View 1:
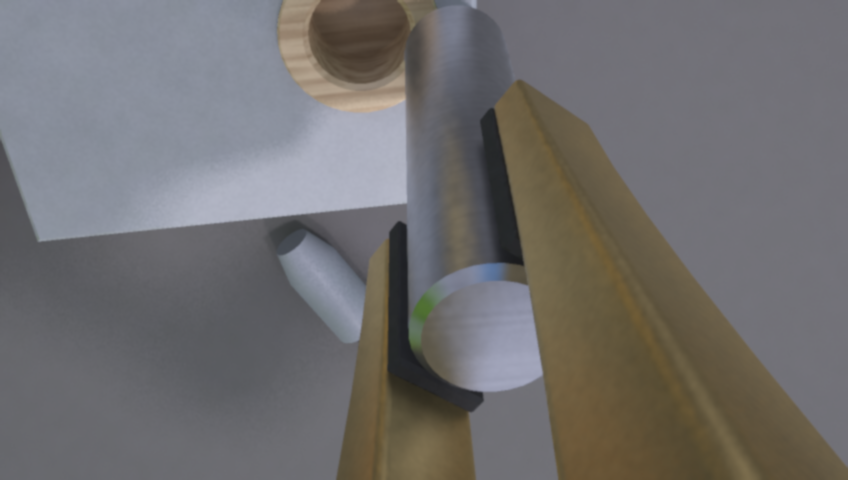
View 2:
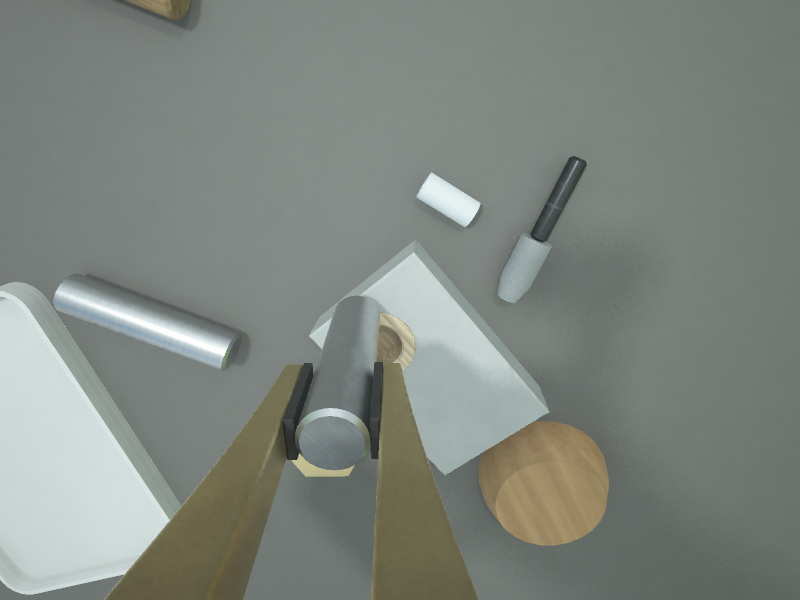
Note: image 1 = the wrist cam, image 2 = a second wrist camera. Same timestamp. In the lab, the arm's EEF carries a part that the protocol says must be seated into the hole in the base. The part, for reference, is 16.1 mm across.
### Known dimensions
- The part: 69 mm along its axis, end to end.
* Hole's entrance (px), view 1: (359, 37)
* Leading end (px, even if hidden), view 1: (455, 52)
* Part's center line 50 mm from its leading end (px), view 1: (478, 228)
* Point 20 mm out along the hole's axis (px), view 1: (360, 82)
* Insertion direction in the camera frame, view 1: [-0.07, -0.51, 0.86]
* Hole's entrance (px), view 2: (379, 346)
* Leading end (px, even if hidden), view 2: (357, 316)
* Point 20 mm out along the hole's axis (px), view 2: (372, 375)
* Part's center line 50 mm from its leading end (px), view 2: (341, 394)
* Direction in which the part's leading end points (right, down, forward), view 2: [-0.01, -0.36, 0.93]
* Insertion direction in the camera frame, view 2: [0.07, -0.36, 0.93]
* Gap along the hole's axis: 3.0 mm
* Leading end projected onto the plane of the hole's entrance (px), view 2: (358, 312)
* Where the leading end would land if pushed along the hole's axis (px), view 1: (453, 45)
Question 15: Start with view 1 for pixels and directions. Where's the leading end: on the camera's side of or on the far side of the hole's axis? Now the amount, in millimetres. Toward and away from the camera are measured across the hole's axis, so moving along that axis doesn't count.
Far side, 3.8 mm
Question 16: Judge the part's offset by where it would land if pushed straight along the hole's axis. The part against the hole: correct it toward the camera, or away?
toward the camera
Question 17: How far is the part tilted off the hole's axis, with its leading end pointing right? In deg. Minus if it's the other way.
3
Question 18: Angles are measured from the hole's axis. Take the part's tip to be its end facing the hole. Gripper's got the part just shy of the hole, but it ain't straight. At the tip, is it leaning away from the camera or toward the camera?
Toward
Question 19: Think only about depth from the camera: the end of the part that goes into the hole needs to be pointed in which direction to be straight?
Away from the camera
